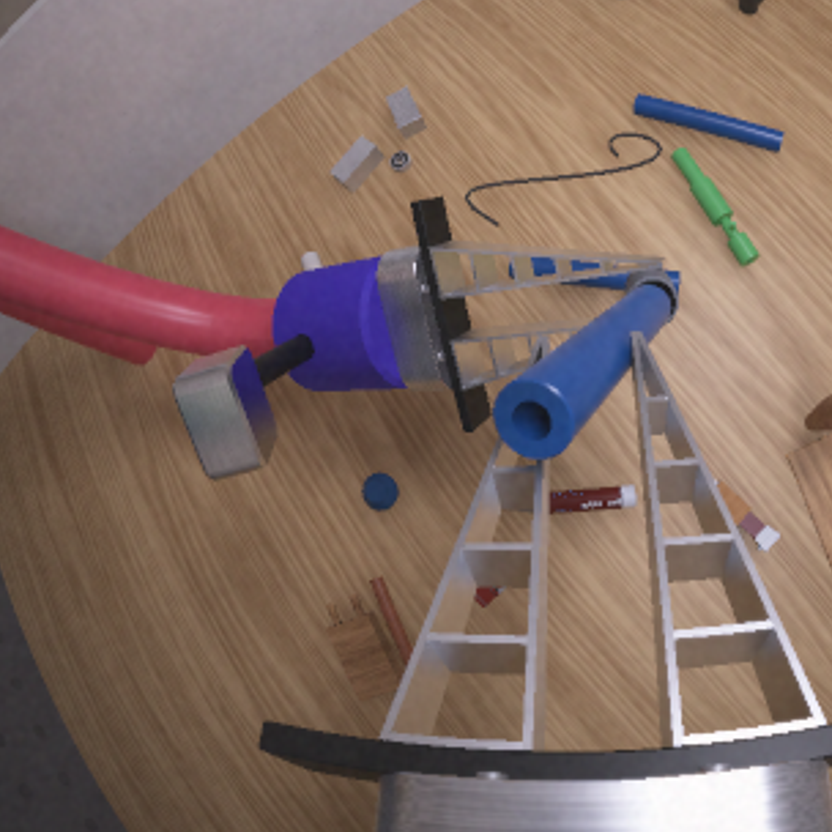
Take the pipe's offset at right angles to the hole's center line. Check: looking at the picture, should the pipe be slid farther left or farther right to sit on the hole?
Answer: Farther right
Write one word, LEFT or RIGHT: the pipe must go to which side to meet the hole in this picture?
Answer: RIGHT
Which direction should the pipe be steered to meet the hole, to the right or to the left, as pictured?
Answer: It should be steered to the right.
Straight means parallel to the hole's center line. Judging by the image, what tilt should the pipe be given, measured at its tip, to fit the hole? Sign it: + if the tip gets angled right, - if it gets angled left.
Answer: -14°
